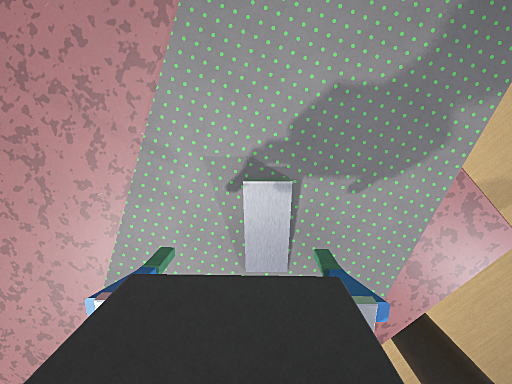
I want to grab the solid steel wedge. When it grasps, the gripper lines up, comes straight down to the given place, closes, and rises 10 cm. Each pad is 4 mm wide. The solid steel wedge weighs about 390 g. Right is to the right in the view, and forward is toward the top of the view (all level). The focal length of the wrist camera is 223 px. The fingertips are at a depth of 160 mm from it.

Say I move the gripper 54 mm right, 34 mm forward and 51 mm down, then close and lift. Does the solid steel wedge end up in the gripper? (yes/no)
no

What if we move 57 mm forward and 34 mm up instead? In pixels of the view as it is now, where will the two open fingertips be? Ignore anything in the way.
(142, 180) and (335, 182)

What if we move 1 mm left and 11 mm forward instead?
(172, 237) and (312, 239)

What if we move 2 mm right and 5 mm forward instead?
(177, 245) and (317, 246)

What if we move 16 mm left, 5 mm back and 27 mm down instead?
(168, 242) and (286, 243)
